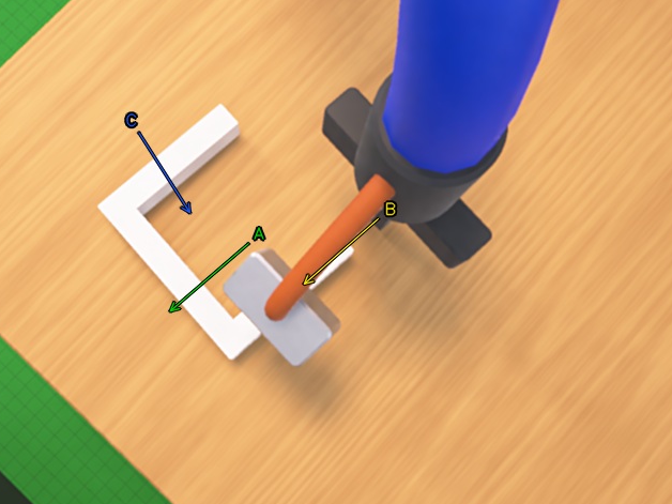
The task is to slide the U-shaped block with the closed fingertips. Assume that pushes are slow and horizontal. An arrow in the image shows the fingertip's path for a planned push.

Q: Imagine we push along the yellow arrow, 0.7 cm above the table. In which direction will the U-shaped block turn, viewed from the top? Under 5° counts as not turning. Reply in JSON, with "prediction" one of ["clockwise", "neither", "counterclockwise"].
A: {"prediction": "clockwise"}
